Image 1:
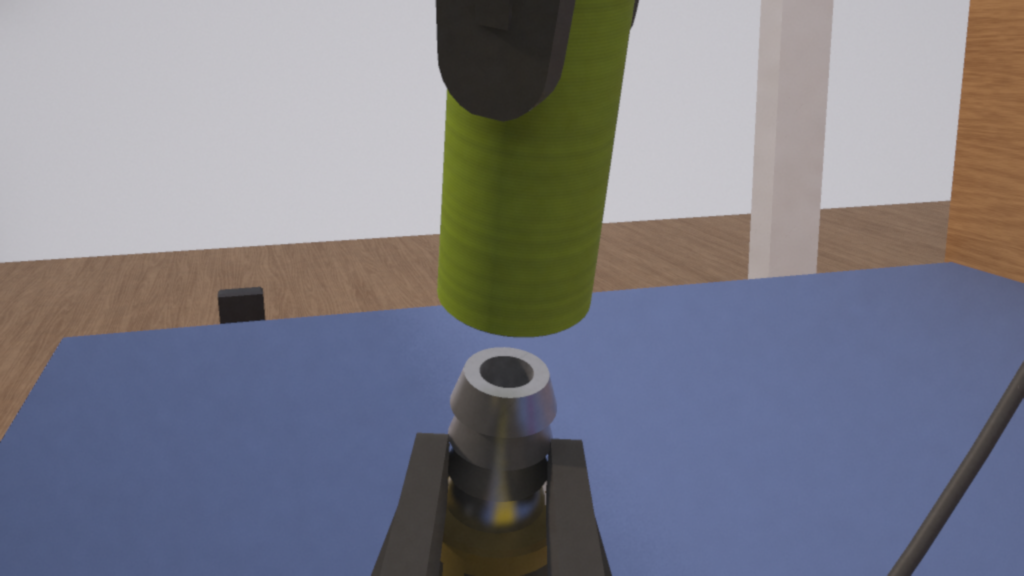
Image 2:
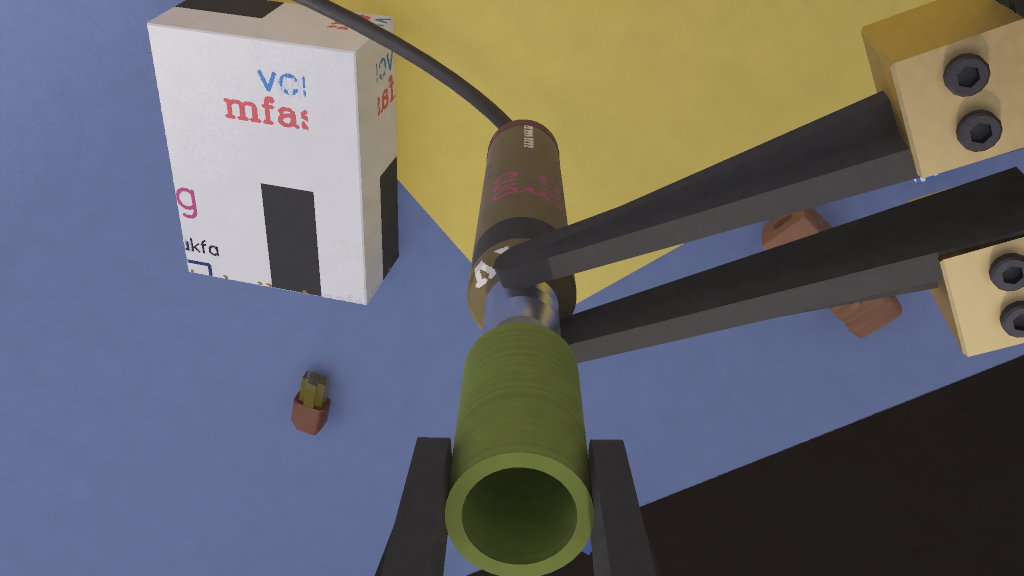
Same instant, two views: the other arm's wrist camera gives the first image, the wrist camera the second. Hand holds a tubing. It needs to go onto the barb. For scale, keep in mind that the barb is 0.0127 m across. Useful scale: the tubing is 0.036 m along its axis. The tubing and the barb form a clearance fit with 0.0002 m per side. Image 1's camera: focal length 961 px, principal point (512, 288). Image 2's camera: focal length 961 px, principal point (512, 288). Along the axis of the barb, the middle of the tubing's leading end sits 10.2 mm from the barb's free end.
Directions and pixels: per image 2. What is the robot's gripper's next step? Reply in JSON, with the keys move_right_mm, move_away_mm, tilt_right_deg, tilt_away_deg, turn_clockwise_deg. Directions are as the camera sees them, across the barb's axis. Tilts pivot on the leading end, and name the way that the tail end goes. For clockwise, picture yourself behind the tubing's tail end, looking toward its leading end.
{"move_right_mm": 0.0, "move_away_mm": 0.0, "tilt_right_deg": 0, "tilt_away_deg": 0, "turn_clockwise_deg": 0}
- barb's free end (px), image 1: (506, 371)
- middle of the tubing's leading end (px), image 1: (514, 296)
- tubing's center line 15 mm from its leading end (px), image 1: (526, 171)
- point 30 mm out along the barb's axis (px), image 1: (530, 126)
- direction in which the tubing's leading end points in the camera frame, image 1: [-0.08, 0.86, 0.51]
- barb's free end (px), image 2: (521, 344)
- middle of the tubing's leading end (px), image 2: (520, 373)
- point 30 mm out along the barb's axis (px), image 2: (520, 443)
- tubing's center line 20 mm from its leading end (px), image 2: (520, 444)
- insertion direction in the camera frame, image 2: [0.01, -0.37, 0.93]
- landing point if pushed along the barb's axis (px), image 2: (521, 344)
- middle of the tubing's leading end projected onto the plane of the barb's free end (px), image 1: (506, 371)
